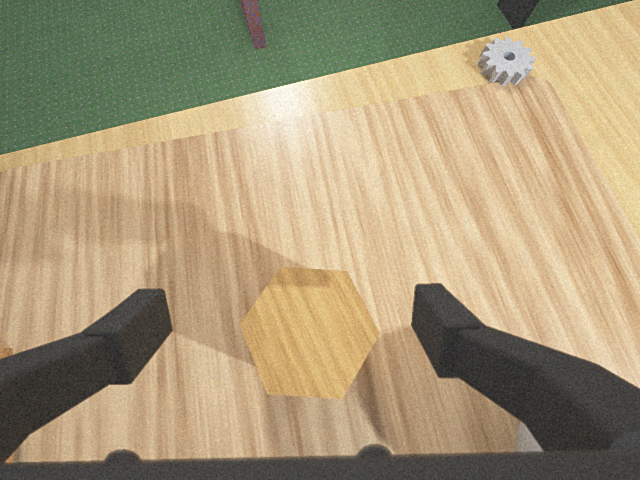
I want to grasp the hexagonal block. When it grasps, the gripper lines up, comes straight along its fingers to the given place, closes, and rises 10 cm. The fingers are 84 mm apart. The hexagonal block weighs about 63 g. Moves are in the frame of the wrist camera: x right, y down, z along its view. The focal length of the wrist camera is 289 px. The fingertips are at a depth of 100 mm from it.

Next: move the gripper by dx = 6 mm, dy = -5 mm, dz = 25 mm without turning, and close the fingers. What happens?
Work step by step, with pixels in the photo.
Open fingertips: (213, 285) and (407, 282)
Their height above the table: 49 mm
Way in: clear.
Between the pads: nothing. They close 2 mm short of it.
Answer: The fingers miss it, and close on air.

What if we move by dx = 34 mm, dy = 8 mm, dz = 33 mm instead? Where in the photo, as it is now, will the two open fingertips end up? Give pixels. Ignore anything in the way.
(281, 310) and (463, 306)
